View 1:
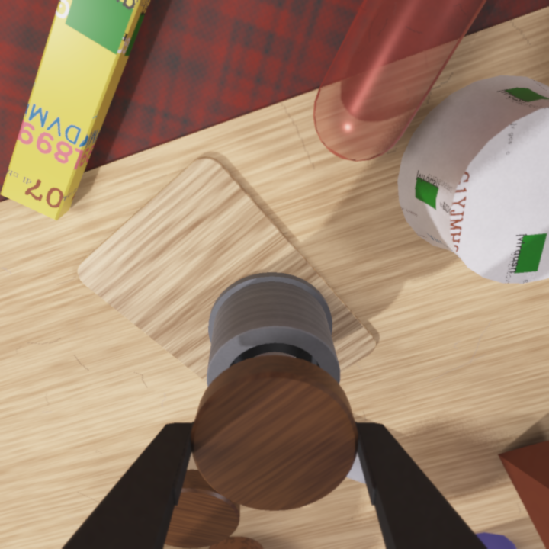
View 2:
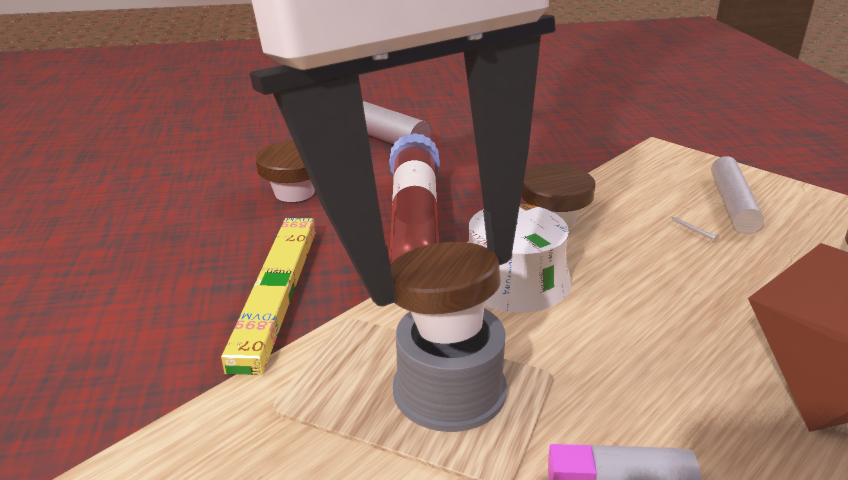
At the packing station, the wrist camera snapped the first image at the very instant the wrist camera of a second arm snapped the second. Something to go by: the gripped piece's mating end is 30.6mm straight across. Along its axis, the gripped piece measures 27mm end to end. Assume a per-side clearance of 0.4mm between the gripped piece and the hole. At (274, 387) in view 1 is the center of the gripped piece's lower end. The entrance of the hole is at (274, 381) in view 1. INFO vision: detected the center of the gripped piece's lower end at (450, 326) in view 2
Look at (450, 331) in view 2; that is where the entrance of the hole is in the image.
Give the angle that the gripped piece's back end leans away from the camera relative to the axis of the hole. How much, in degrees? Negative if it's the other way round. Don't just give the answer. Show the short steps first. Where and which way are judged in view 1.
If it were straight, the gripped piece would be seen about 44° from end-on
It's seen about 33° from end-on
Its back end leans 44 - 33 = 11° closer to the camera, so its leading end points farther from the camera
So: -11
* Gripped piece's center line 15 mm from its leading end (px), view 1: (274, 417)
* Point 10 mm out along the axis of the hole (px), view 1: (275, 405)
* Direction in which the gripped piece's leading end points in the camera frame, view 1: [0.00, -0.30, 0.95]
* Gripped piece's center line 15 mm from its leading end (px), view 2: (445, 292)
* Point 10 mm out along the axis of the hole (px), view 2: (450, 311)
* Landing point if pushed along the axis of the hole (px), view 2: (450, 331)
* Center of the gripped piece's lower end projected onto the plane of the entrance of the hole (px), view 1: (274, 381)
